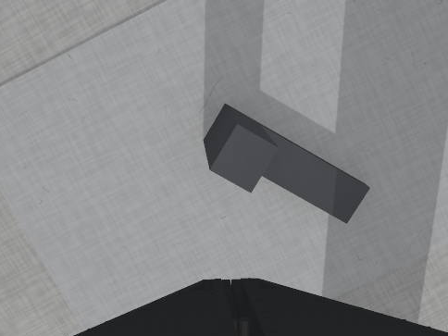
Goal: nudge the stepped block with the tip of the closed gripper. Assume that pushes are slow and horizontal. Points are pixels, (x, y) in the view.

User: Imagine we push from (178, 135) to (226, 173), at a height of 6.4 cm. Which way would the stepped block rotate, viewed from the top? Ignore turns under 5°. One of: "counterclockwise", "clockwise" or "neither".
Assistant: counterclockwise
